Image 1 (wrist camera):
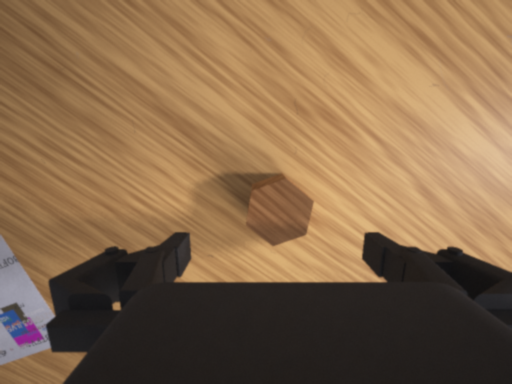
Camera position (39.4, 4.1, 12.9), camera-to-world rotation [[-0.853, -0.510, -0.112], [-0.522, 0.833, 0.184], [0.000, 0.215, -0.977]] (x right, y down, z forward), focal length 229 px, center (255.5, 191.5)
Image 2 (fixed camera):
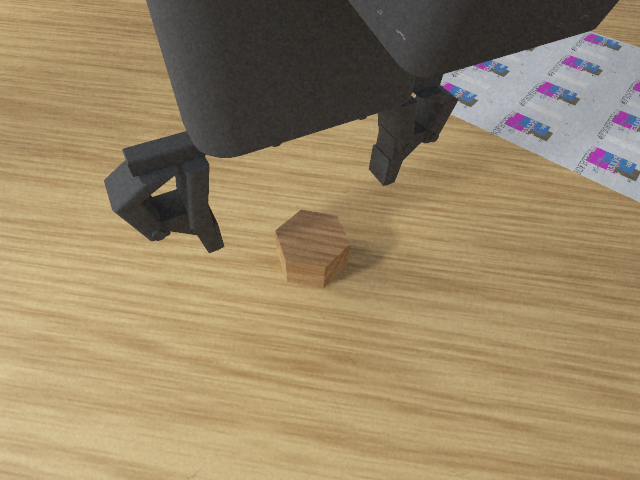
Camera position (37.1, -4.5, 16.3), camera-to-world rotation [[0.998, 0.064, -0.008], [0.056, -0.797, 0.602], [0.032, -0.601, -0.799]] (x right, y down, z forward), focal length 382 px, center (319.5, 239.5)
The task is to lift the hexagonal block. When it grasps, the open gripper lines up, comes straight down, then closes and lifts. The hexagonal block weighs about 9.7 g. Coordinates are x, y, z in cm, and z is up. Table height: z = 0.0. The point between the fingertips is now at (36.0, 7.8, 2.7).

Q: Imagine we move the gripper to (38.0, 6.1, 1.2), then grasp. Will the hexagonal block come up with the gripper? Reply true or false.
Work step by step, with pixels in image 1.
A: Open fingertips: (180, 188) and (339, 188)
Their height above the table: 1.2 cm
Way in: clear.
The fingers overlap it by 0.7 cm from their tips.
Width at the pads: 3.1 cm
Once gripped, the pads press on it head-on.
Weight: about 9.7 g
Center of mass: (277, 208), 1.1 cm horizontally from the middle of where it's gripped
The pads can hold that.
Answer: true

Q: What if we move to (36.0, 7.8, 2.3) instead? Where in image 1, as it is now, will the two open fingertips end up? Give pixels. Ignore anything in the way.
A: (193, 241) and (358, 241)

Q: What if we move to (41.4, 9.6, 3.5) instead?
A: (57, 227) and (247, 227)

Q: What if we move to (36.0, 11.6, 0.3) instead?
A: (172, 277) and (307, 278)

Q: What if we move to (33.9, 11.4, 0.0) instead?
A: (204, 288) and (335, 288)
